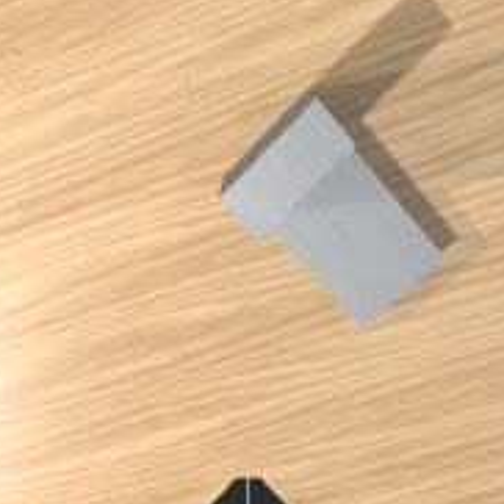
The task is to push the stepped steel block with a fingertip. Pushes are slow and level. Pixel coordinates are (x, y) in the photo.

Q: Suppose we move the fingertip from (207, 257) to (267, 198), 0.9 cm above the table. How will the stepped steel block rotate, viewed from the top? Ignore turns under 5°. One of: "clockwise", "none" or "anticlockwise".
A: clockwise
